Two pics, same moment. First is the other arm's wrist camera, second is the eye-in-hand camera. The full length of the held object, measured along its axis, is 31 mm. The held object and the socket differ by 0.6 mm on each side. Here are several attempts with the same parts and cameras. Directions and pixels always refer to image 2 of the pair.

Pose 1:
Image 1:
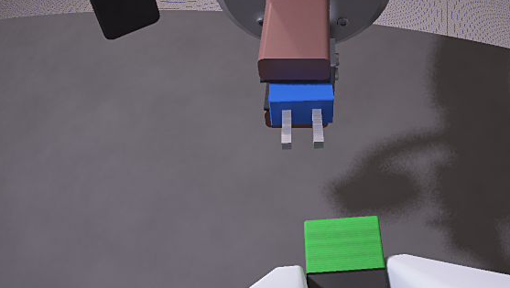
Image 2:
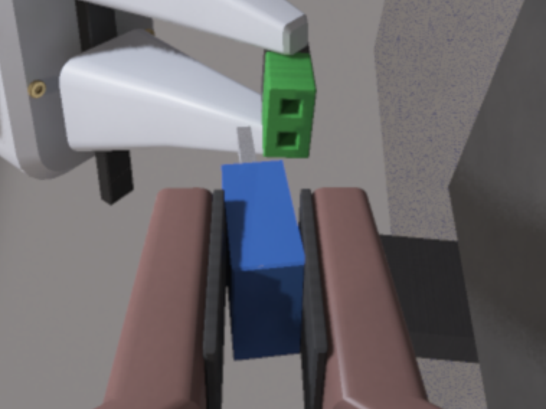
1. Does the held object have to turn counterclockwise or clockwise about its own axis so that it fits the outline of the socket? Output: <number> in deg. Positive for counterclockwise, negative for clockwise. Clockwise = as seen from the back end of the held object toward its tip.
-3

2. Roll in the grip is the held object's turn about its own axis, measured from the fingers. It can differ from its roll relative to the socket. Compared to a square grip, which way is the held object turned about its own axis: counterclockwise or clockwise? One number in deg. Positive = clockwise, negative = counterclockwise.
0
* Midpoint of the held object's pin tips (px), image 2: (243, 151)
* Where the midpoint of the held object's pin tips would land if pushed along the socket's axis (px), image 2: (244, 89)

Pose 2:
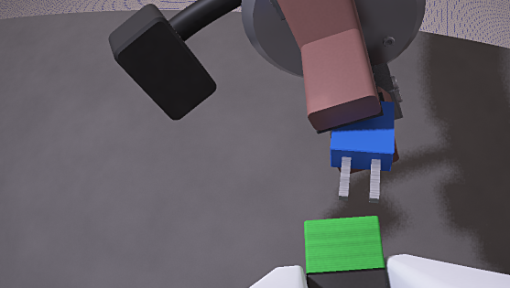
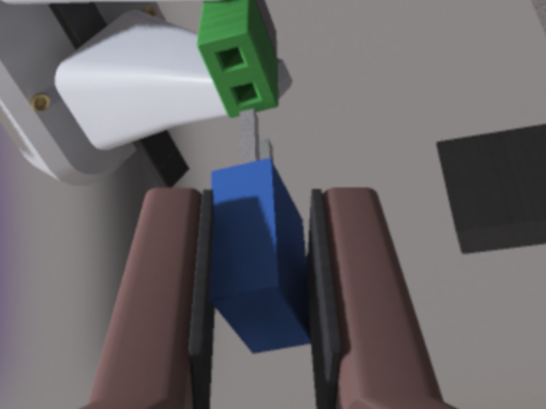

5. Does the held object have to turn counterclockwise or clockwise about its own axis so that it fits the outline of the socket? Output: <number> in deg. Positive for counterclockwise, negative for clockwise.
-1

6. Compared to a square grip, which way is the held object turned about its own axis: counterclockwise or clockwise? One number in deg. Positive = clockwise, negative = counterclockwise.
-19
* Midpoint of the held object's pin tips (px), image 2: (256, 129)
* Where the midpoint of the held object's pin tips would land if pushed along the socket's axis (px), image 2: (257, 97)

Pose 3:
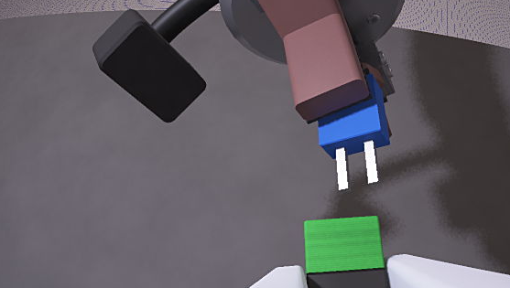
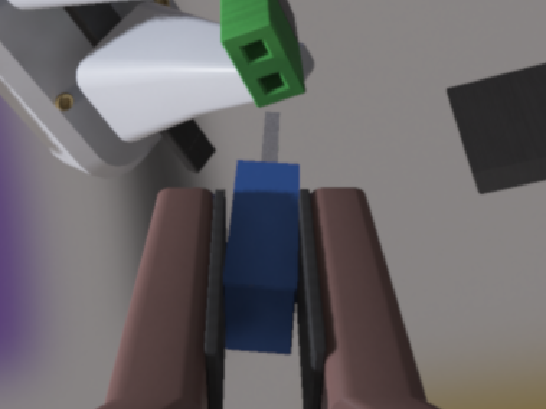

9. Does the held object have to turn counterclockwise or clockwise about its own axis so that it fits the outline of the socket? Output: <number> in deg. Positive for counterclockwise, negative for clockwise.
23

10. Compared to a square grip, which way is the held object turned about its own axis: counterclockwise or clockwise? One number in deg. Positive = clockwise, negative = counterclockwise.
0
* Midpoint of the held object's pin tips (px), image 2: (271, 133)
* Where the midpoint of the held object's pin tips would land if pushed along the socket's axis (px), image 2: (268, 92)
